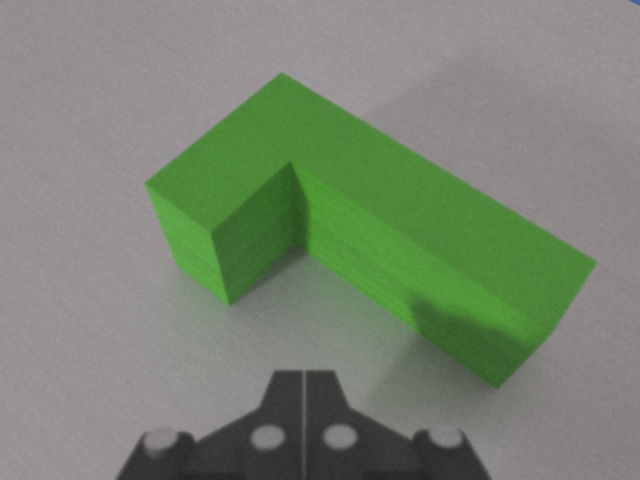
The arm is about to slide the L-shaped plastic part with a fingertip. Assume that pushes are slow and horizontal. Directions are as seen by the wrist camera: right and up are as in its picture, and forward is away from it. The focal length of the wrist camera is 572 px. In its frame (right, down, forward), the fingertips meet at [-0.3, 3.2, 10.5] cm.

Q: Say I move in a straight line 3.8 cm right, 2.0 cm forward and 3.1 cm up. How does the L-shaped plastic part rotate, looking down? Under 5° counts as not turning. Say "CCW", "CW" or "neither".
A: CCW

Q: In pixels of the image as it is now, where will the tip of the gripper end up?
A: [478, 246]

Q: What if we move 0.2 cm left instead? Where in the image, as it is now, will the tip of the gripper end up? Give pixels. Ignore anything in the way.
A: [295, 416]
